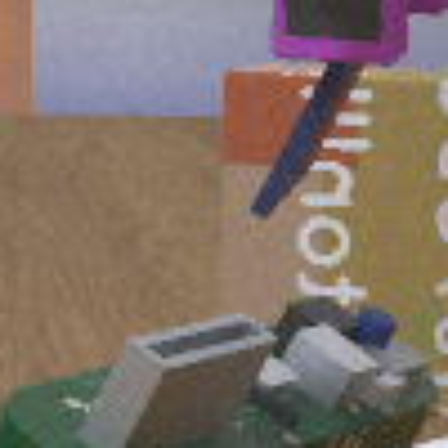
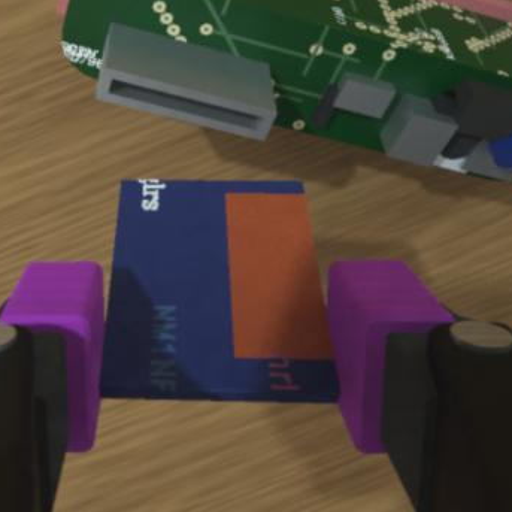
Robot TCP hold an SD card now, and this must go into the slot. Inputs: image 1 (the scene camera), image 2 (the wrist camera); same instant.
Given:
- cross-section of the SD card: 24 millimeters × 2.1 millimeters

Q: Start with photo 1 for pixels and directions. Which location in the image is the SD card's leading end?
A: (279, 190)
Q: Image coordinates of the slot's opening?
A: (205, 339)
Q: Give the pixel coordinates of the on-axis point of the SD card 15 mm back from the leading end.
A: (337, 82)
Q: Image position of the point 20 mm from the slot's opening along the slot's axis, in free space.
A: (281, 199)
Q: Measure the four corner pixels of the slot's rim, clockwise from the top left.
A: (145, 345), (246, 320), (263, 333), (163, 358)
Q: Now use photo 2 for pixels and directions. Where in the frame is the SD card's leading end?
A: (211, 185)
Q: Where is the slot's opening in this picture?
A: (186, 105)
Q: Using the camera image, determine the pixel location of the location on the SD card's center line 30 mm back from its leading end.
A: (217, 379)
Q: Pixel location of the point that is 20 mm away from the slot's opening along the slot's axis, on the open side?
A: (186, 191)
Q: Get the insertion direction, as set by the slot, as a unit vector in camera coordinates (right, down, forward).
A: [0.04, -0.64, 0.76]
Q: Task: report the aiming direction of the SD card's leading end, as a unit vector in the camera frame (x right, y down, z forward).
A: [0.04, -0.64, 0.77]
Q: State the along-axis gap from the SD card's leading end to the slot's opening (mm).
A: 19.7 mm
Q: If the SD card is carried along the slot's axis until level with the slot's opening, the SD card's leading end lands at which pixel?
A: (207, 100)
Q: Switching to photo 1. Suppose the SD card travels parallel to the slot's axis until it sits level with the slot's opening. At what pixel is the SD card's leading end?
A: (205, 327)
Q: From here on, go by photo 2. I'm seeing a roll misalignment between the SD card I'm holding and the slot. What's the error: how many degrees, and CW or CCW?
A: 17° CCW
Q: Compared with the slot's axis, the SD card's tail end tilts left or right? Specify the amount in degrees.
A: 0°
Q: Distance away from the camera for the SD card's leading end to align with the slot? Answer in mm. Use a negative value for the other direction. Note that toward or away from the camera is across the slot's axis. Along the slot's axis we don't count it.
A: 0.8
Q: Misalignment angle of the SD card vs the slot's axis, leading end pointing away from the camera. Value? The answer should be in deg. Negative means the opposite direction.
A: 0
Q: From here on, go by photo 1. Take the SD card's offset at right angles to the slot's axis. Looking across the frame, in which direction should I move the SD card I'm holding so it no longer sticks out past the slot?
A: To the right.
